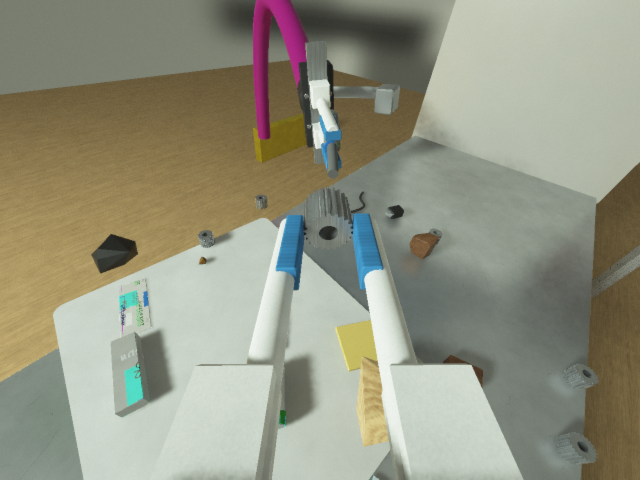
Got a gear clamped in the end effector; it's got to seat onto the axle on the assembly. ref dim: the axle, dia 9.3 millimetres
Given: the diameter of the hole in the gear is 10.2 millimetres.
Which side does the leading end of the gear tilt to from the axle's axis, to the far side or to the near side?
Far side

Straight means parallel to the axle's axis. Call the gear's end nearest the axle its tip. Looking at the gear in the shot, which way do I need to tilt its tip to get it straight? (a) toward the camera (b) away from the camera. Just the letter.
a

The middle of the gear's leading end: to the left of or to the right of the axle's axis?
Left

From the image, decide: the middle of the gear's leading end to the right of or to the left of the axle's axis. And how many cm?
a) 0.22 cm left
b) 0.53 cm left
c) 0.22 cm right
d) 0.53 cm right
b

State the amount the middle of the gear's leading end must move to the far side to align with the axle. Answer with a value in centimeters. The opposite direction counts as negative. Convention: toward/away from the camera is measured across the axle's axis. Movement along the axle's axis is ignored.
3.05

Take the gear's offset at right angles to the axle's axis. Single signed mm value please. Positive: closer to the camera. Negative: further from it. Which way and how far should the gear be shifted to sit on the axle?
-30.5
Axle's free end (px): [333, 174]
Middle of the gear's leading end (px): [326, 205]
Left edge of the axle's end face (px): [327, 174]
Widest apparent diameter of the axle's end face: 11 px
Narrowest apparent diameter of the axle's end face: 9 px
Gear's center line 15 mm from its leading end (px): [327, 222]
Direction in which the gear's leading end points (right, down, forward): [-0.03, -0.71, 0.70]
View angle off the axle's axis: 39.3 degrees
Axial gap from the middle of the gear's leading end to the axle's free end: 6.54 cm
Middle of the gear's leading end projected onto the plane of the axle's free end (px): [325, 141]
